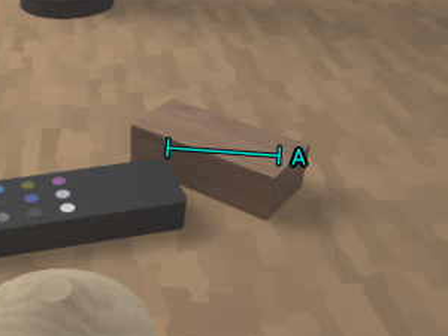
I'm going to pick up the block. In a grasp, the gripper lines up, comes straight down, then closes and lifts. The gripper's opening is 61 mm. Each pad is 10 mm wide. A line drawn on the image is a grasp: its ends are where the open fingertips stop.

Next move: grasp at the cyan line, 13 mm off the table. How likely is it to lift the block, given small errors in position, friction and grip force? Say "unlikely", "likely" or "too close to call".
unlikely
